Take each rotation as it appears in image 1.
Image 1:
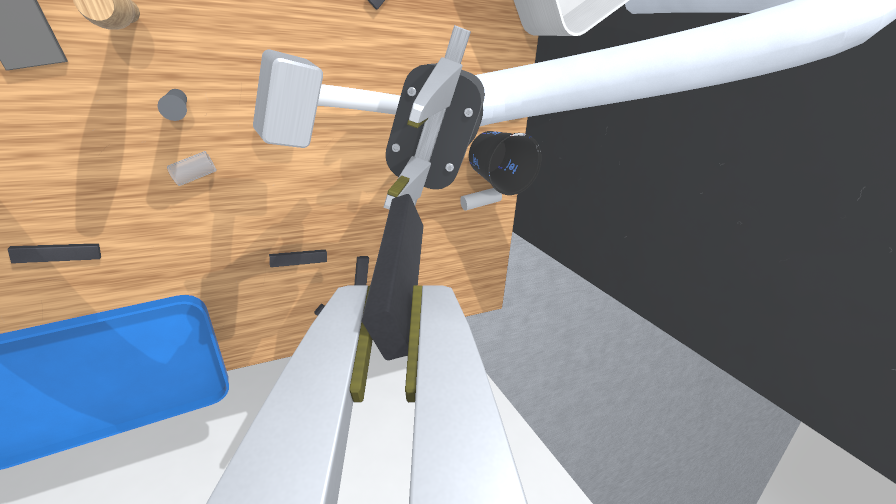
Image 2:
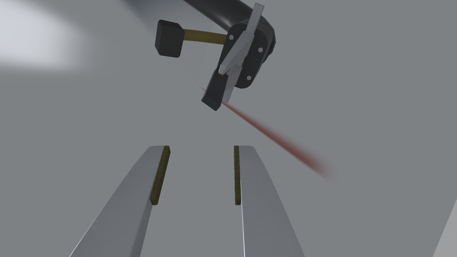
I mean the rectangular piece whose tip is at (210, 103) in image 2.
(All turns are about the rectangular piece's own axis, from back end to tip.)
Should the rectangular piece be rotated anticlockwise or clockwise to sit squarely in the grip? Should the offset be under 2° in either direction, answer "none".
clockwise
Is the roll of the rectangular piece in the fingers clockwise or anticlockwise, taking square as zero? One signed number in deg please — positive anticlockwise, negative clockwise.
19.5
